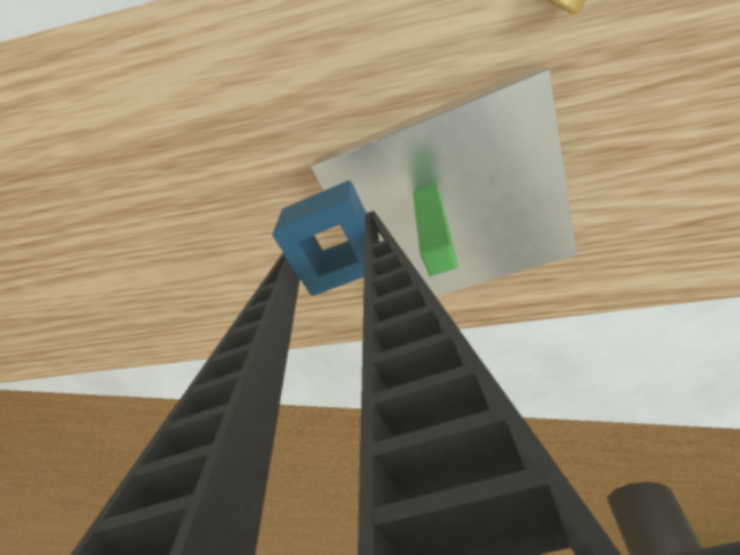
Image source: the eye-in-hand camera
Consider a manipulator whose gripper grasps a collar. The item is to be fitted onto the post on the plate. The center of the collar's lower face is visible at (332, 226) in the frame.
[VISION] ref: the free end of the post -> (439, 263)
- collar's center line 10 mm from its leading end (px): (330, 240)
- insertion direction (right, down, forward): [0.03, -0.60, 0.80]
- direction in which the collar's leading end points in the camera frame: [-0.02, -0.54, 0.84]
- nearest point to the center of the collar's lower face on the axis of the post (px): (440, 266)
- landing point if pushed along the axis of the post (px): (332, 223)
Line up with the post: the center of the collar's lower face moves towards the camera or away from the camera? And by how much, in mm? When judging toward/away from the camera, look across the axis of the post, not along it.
17.3 mm away
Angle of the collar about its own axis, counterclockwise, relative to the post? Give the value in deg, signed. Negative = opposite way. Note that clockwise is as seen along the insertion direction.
0.0
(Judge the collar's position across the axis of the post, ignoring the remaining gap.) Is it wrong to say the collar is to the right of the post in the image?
Yes
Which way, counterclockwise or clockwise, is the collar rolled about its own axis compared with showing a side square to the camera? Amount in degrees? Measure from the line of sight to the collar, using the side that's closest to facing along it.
32.7 deg counterclockwise
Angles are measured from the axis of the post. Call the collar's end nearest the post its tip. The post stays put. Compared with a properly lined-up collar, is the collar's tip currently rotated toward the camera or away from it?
The tip is rotated 4.6° away from the camera.
